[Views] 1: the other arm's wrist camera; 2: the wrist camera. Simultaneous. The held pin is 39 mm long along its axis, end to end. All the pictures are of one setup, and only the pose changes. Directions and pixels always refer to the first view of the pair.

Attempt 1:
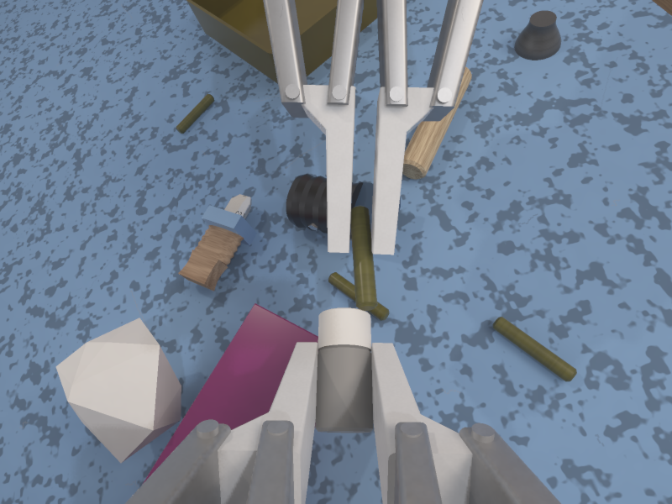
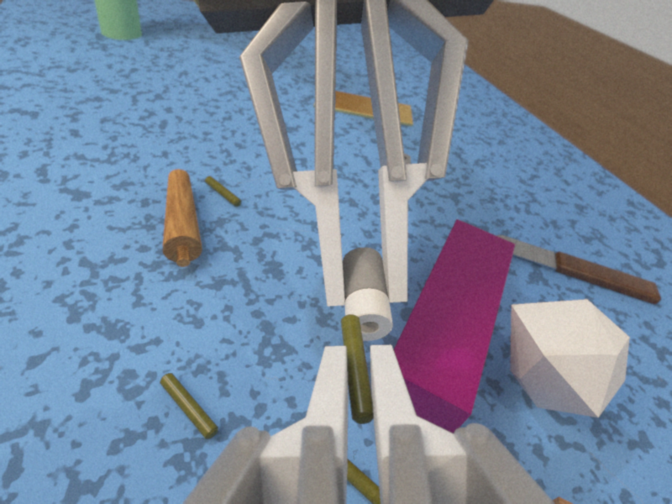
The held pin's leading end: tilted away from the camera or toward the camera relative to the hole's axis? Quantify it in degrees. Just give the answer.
0°

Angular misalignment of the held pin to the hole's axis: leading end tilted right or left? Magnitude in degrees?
Right, 3°

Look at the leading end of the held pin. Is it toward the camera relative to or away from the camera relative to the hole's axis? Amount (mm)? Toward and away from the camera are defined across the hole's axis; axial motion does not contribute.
Toward, 7.1 mm

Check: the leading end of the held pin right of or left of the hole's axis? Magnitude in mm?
Right, 7.7 mm

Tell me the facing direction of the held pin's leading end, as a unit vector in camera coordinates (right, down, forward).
[0.04, 0.90, -0.44]

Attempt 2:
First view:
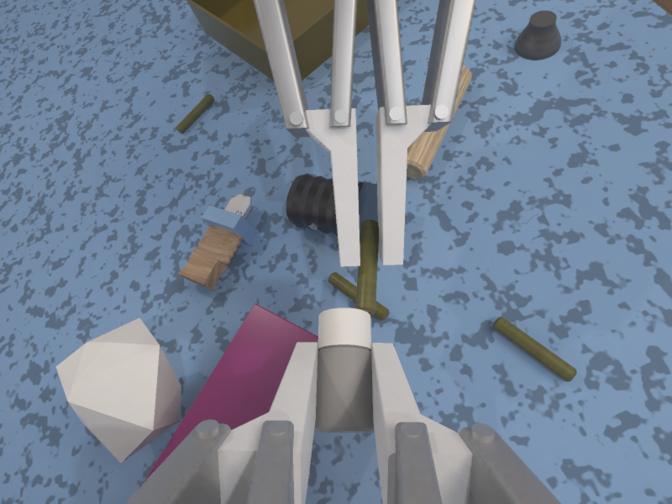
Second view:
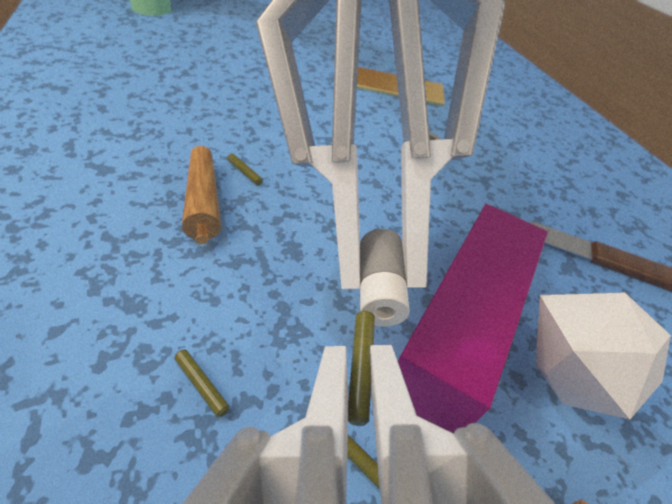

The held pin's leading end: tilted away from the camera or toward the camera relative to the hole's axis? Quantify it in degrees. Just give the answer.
Toward, 5°

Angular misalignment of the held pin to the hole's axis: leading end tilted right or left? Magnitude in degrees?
Left, 4°

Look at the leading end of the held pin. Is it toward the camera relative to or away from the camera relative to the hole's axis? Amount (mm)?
Toward, 0.1 mm

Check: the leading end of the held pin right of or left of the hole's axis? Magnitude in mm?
Right, 7.2 mm

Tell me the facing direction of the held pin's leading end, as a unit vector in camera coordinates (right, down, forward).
[-0.09, 0.85, -0.51]

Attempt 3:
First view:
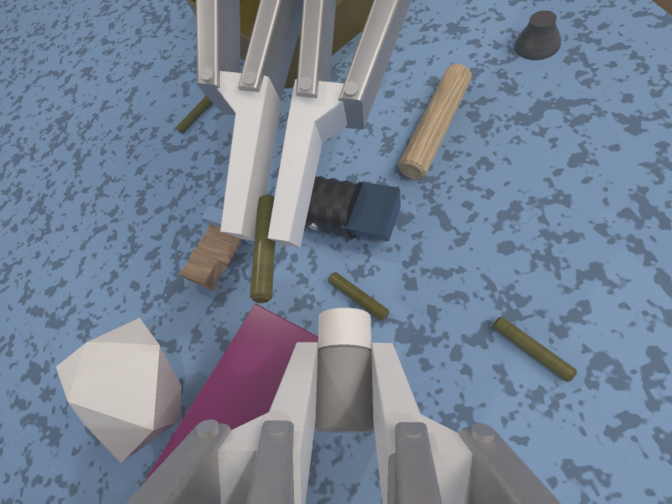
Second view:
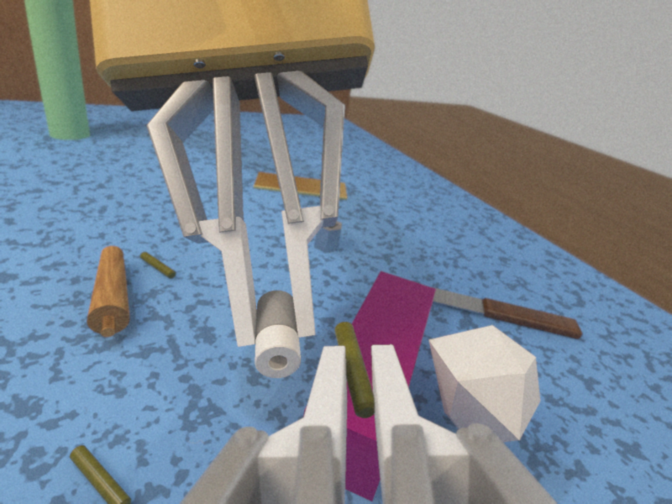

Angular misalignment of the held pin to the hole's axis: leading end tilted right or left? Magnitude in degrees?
Right, 1°

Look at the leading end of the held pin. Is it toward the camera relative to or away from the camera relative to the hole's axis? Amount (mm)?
Toward, 11.2 mm

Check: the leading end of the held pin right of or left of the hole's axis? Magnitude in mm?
Left, 28.6 mm

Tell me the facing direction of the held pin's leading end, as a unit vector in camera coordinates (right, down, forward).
[0.01, 0.90, -0.44]
